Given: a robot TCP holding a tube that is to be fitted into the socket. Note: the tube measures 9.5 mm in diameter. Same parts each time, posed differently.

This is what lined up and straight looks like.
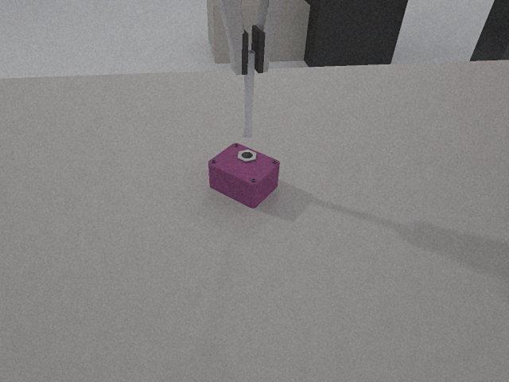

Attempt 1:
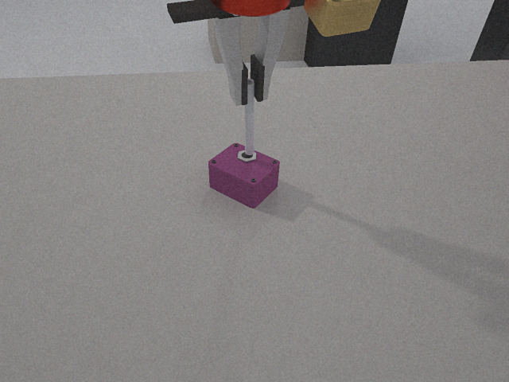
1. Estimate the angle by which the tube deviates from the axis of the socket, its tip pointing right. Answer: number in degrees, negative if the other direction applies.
2
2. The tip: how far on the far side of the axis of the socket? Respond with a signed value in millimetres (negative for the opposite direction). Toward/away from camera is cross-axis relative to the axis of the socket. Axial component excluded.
-4.4
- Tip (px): (249, 152)
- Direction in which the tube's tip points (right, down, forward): [-0.02, 0.64, 0.77]
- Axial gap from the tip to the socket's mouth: 7.2 mm

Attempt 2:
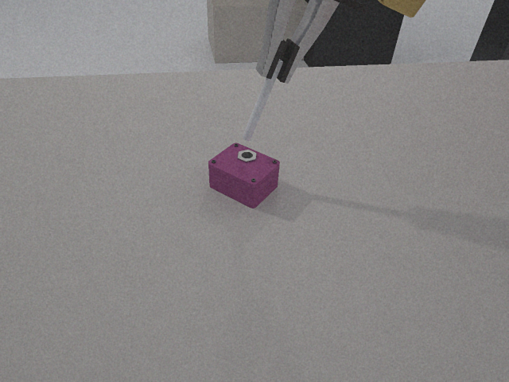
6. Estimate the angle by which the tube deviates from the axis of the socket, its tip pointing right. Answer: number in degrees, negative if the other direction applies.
-19
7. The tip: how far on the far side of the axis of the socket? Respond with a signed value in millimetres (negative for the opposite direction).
4.9
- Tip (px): (246, 138)
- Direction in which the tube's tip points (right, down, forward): [-0.37, 0.79, 0.50]
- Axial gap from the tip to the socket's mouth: 17.9 mm
